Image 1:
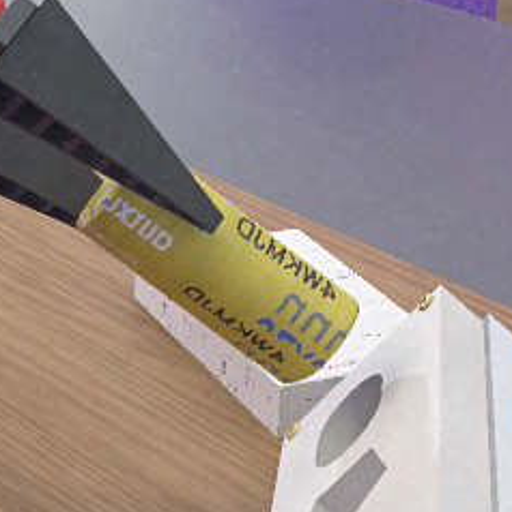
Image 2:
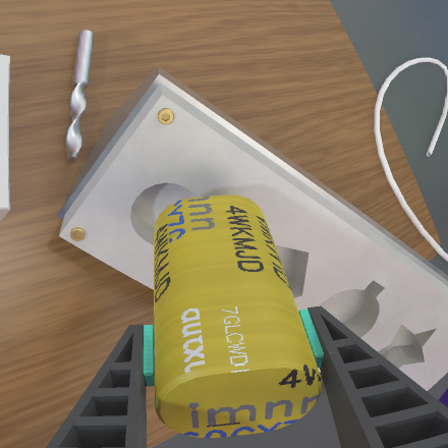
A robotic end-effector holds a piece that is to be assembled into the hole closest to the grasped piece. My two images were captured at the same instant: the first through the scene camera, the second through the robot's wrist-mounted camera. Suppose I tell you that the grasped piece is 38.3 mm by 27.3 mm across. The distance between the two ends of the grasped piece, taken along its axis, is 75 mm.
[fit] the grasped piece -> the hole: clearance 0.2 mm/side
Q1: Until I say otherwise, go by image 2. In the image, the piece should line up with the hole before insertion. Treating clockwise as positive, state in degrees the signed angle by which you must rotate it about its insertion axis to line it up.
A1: +40.4°

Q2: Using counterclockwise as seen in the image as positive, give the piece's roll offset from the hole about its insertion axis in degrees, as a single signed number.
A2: 40.4

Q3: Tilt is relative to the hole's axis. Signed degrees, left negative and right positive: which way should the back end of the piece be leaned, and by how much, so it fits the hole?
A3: +1.7°

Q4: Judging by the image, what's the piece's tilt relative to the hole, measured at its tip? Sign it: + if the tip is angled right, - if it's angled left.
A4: 1.7°

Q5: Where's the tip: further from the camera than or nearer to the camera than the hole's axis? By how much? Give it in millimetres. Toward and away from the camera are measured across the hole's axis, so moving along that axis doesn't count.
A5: nearer, 7.6 mm

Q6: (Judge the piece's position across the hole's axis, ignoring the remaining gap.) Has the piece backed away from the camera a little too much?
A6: No

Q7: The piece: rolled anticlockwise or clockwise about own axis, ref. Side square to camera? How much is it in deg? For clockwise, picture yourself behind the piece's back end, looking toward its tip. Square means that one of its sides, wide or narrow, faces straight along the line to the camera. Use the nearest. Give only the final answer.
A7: clockwise, 6.1°

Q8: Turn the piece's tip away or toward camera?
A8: away
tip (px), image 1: (323, 344)
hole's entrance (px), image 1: (348, 419)
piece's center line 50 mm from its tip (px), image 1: (181, 237)
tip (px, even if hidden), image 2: (210, 229)
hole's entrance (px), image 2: (178, 222)
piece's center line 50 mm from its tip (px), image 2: (228, 332)
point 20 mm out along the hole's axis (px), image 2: (181, 250)
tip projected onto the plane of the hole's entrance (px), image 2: (203, 200)
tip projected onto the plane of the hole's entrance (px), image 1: (380, 393)

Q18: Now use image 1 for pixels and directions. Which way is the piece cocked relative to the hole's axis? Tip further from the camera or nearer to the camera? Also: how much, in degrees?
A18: nearer, 0.4°
